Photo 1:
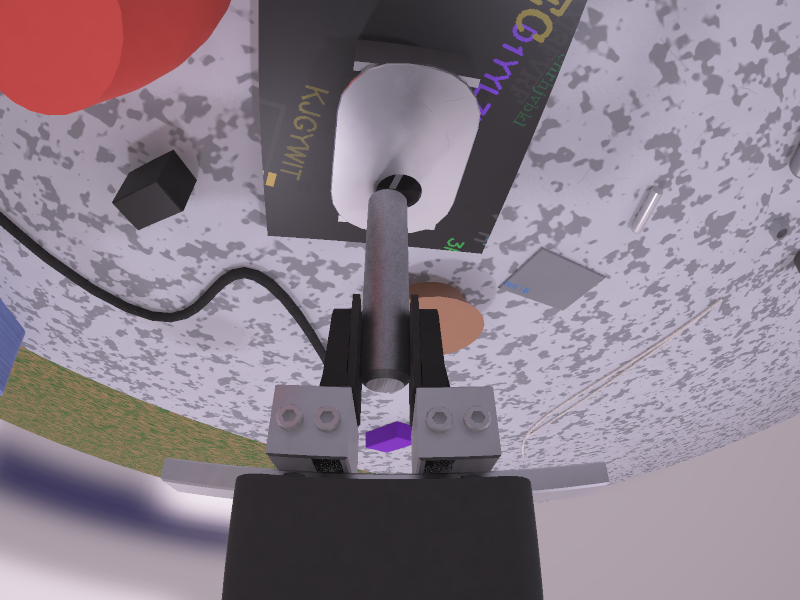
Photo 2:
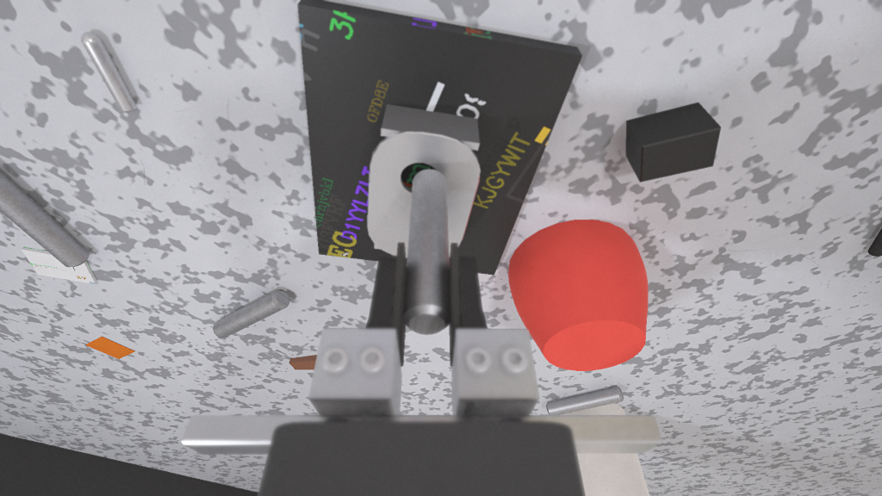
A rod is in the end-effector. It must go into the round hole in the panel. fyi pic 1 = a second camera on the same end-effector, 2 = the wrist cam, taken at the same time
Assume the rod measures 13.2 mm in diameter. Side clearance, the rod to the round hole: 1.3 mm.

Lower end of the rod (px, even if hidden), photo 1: [387, 200]
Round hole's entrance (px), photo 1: [399, 192]
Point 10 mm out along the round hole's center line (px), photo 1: [399, 211]
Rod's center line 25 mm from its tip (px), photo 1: [386, 256]
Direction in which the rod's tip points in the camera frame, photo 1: [0.00, -0.83, 0.56]
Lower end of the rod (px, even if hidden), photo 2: [429, 181]
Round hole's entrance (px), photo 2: [420, 179]
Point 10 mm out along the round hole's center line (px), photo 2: [418, 195]
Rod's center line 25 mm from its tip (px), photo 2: [428, 222]
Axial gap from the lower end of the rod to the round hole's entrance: 2.7 mm
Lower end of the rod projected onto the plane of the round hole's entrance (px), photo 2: [429, 177]
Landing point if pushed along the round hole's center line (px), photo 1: [387, 194]

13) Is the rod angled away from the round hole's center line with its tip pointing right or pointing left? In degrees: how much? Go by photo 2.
1 degree left

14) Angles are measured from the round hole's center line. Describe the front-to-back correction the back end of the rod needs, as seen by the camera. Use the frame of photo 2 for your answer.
Leaning away from the camera

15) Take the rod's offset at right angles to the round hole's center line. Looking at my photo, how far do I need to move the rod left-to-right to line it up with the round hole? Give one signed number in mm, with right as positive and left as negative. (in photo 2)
-3.8 mm

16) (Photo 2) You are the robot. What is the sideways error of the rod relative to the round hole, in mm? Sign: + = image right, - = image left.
+3.8 mm
